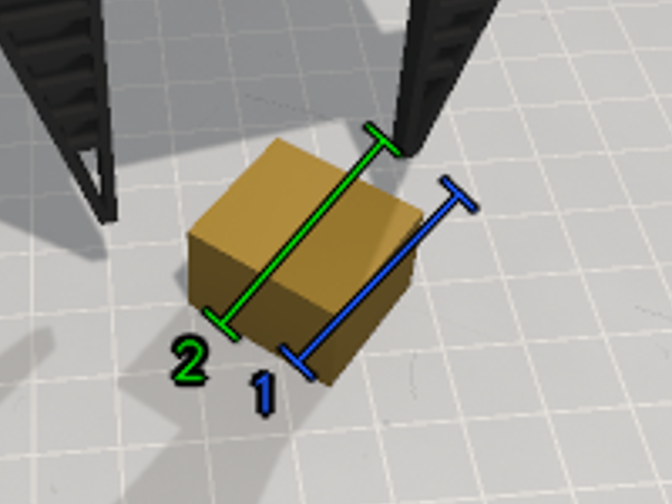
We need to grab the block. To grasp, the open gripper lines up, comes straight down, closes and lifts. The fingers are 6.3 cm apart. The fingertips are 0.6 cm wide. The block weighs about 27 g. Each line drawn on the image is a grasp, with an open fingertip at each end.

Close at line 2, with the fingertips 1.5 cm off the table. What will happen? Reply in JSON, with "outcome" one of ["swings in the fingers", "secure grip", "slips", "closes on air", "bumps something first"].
{"outcome": "secure grip"}
